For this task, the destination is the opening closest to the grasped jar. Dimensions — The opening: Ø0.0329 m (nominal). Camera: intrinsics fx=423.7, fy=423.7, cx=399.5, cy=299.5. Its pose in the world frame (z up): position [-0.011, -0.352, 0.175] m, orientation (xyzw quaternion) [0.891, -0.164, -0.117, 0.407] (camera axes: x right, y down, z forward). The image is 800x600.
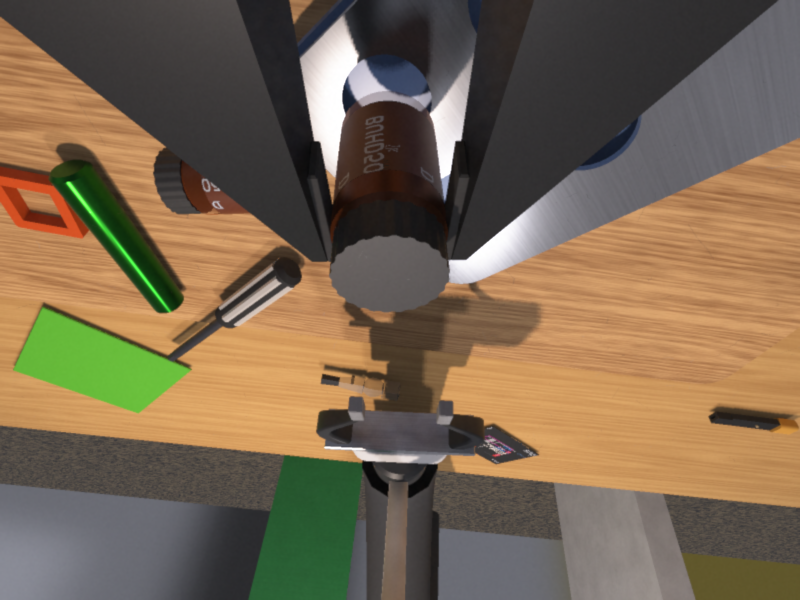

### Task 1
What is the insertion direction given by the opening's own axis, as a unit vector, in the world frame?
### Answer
[0.00, 0.00, -1.00]
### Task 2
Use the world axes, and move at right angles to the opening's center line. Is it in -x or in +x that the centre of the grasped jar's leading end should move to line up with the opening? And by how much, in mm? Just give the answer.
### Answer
1.7 mm -x
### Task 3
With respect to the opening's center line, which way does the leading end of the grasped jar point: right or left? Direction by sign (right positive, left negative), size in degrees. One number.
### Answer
-6
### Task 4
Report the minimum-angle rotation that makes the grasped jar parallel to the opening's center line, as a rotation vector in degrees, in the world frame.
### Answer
[-6, -4, 0]
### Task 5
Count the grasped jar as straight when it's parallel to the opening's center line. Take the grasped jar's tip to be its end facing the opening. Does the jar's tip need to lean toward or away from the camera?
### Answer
It needs to lean away from the camera.
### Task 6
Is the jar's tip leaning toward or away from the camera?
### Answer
It's leaning toward the camera.
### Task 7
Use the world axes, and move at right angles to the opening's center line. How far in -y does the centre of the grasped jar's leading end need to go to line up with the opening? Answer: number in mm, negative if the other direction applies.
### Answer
-1.9
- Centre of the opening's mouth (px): (386, 103)
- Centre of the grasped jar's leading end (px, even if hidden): (387, 134)
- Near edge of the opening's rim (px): (395, 56)
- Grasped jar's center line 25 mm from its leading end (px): (388, 181)
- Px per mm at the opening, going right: 2.8
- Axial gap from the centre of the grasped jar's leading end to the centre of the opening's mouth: 19.4 mm
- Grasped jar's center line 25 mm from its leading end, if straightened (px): (380, 177)
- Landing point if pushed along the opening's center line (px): (392, 106)
